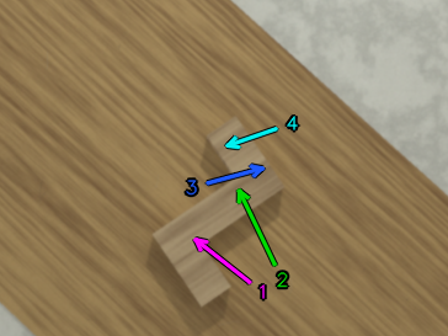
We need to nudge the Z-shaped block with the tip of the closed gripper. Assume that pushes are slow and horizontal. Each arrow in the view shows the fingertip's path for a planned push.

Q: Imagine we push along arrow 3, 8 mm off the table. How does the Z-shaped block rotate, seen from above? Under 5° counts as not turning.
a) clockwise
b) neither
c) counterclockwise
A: a
